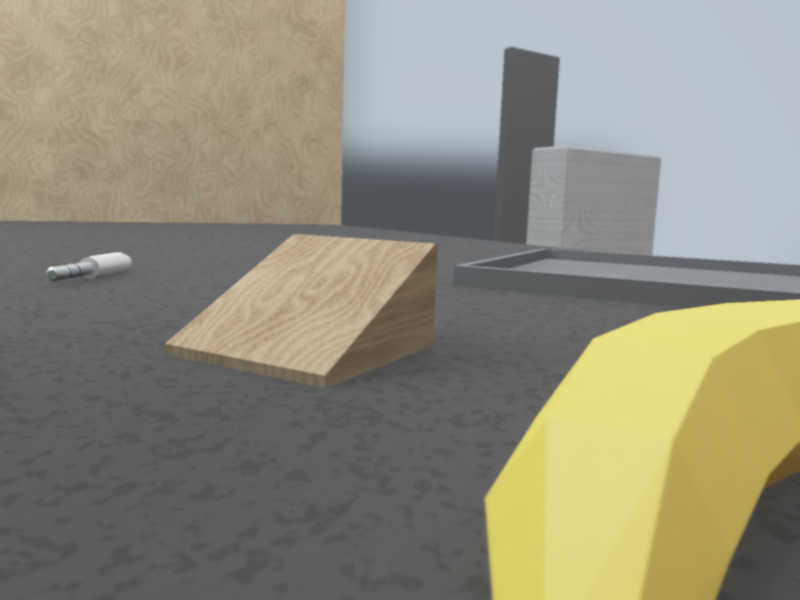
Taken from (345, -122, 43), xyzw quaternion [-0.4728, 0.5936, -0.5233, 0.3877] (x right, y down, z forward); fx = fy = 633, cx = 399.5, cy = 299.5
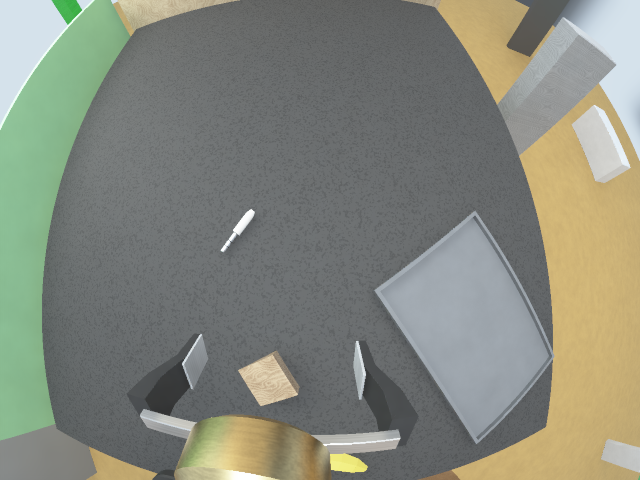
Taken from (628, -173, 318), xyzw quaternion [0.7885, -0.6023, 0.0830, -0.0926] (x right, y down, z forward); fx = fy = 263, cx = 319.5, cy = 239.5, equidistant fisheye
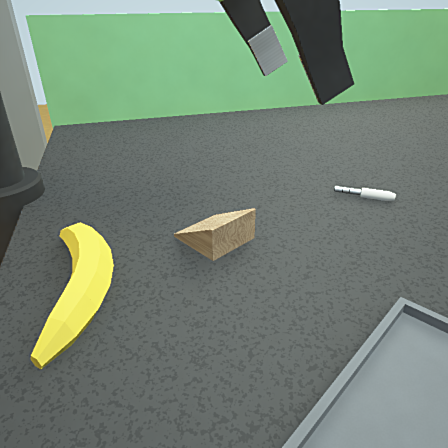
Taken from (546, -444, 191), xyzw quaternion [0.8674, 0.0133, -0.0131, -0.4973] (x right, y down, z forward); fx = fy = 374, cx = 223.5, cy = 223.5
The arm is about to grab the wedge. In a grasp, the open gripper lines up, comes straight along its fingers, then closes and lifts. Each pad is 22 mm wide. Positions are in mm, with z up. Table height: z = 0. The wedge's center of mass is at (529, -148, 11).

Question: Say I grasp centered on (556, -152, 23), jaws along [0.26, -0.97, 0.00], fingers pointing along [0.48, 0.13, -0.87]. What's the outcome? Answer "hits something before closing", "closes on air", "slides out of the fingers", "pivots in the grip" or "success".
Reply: slides out of the fingers
